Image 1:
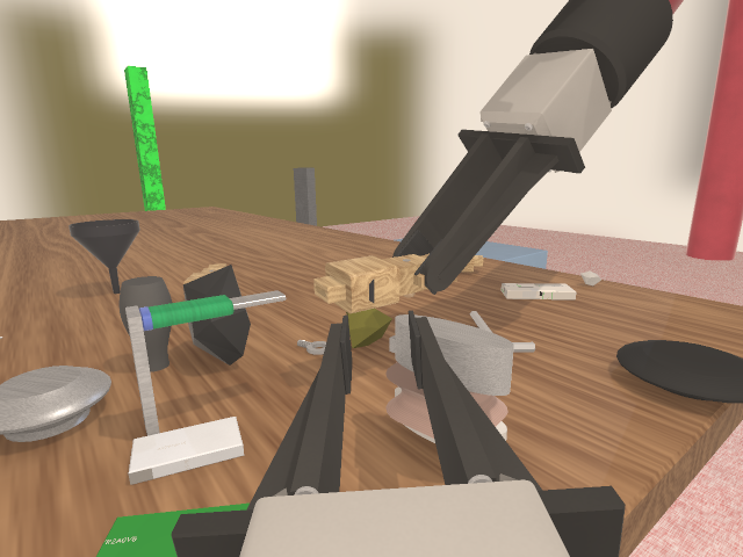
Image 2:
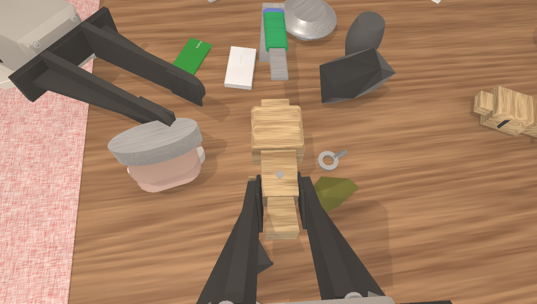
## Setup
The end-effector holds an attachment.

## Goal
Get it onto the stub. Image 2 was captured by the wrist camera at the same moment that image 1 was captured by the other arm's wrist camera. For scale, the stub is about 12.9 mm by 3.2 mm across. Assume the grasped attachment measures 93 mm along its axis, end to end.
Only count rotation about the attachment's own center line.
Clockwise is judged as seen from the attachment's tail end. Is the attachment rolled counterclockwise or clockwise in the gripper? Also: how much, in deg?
4° clockwise
